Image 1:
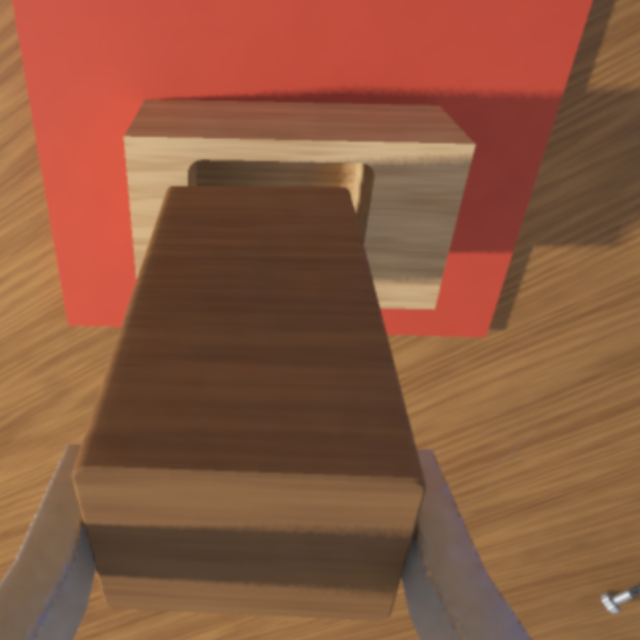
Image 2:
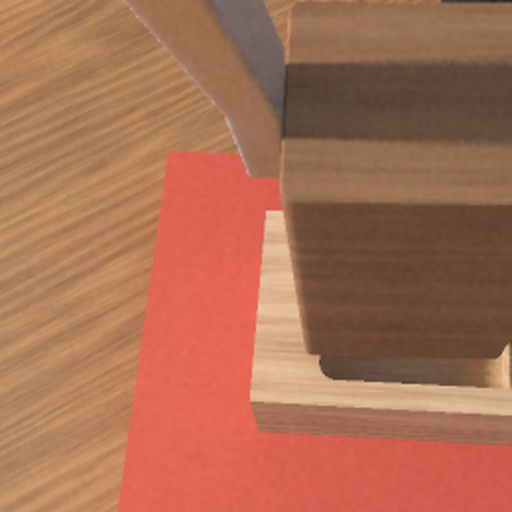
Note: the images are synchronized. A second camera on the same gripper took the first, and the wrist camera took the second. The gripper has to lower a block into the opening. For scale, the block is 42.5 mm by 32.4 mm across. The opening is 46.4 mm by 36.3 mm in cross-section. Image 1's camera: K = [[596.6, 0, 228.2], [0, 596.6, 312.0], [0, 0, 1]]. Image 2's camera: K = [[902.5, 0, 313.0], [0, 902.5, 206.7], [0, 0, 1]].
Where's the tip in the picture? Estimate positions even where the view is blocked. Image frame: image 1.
(256, 247)
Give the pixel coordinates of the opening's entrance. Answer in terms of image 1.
(277, 228)
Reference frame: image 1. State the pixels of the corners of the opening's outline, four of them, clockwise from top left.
(187, 159), (376, 163), (357, 289), (190, 284)
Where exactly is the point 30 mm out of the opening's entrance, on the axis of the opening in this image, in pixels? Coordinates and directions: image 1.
(282, 288)
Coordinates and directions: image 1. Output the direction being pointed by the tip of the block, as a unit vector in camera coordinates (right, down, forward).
[0.06, -0.59, 0.81]
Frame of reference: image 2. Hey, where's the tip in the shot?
(402, 286)
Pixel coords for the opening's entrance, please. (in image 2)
(421, 308)
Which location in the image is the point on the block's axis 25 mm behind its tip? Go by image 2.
(409, 245)
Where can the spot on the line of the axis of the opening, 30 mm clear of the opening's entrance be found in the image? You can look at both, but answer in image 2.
(435, 260)
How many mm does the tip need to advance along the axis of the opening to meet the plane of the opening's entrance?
12.1 mm
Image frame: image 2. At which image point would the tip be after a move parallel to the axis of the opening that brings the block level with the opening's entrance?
(398, 304)
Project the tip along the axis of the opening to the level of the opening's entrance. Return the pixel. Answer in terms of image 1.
(256, 225)
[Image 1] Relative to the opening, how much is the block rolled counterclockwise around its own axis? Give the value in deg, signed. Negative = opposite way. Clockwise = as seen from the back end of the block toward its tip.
1
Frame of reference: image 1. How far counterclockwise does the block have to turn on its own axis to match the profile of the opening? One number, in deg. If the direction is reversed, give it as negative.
-1
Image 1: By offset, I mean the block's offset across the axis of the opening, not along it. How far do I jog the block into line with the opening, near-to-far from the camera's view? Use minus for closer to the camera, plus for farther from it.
+1.1 mm
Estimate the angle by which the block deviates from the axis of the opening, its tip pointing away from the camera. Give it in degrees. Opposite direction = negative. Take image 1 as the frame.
-2
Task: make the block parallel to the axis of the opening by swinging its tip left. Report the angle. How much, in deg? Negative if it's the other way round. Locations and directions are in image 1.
1
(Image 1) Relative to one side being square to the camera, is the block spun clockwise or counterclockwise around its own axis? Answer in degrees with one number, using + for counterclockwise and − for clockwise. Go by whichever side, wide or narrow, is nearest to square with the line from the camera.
1
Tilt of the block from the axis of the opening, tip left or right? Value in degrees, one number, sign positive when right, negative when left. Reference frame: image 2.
1
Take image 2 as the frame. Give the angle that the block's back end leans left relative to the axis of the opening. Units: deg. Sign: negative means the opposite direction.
1
